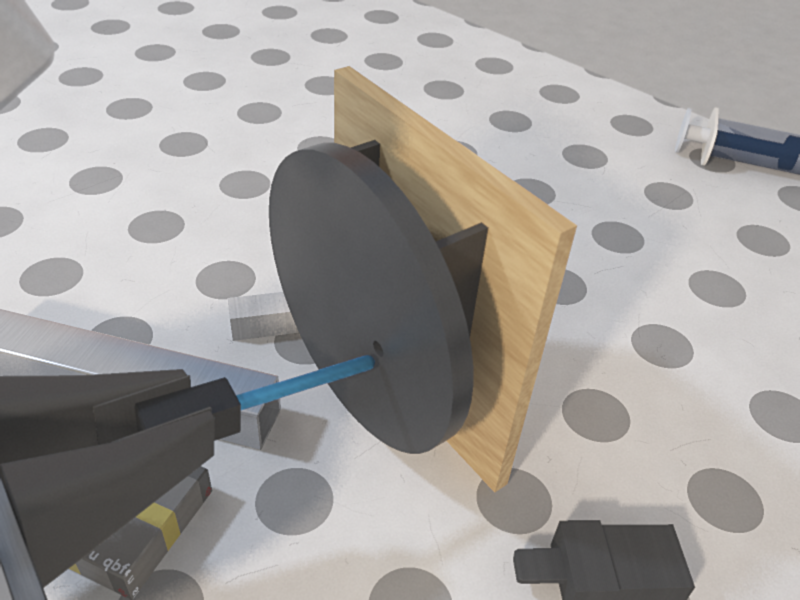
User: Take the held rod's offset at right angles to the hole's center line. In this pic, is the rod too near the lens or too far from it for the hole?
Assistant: Too far
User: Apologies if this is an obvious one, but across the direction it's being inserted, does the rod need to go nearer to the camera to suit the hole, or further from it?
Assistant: nearer
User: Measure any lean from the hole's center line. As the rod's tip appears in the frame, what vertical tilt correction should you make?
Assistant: Tip tilted up
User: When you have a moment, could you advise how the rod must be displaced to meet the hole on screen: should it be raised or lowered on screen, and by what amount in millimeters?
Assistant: Raised, 2.7 mm
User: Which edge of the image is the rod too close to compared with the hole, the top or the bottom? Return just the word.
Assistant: bottom
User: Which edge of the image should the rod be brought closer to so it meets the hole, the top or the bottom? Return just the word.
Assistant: top
